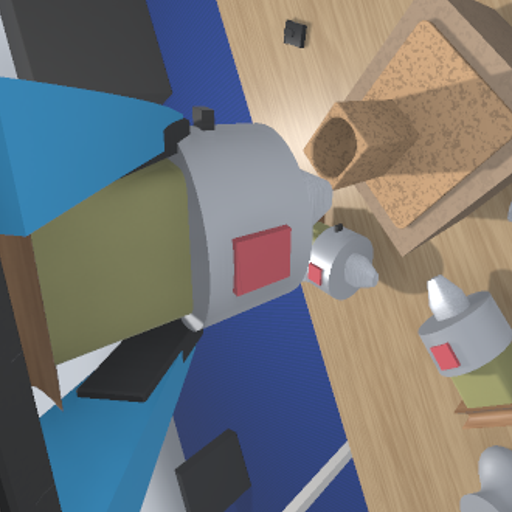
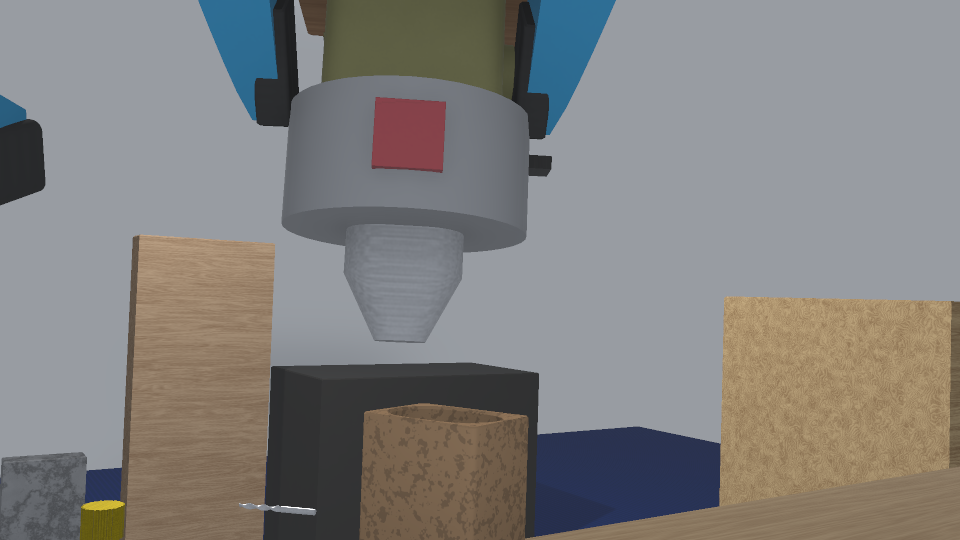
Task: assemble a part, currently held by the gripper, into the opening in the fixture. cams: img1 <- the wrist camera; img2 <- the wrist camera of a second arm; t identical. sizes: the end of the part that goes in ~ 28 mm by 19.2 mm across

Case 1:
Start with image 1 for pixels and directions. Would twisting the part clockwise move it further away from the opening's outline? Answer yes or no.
No

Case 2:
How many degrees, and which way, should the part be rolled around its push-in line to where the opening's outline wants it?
38° clockwise.

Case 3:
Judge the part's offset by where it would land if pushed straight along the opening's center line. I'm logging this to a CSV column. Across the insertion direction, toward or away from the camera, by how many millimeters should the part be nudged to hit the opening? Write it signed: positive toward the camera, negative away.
-10.5

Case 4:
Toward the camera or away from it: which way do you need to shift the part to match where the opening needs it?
Away

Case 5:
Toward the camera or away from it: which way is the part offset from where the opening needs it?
Toward

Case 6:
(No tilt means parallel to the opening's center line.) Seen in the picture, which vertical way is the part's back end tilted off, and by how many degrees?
Up, 3°

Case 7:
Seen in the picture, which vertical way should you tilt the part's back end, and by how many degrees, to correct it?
Down, 3°

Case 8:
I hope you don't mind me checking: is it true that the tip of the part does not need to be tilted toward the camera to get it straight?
Yes

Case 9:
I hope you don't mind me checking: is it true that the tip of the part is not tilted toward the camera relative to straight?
No

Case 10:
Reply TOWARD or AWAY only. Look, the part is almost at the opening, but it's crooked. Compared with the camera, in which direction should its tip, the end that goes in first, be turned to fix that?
AWAY

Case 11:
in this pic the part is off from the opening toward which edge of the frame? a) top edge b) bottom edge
b

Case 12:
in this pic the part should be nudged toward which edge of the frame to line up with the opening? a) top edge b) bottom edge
a
